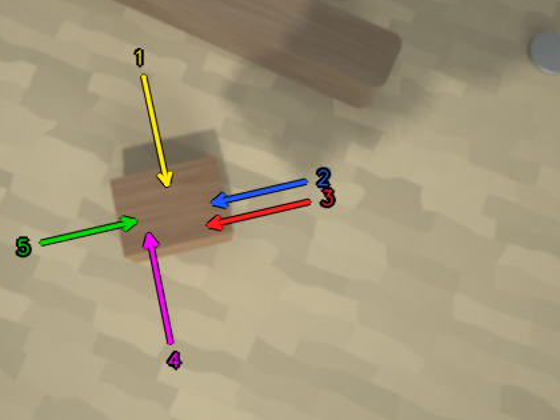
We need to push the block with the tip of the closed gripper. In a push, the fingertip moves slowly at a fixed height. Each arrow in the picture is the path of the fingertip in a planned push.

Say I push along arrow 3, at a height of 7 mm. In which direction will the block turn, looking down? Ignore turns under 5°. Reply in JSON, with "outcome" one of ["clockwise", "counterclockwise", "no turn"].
{"outcome": "clockwise"}
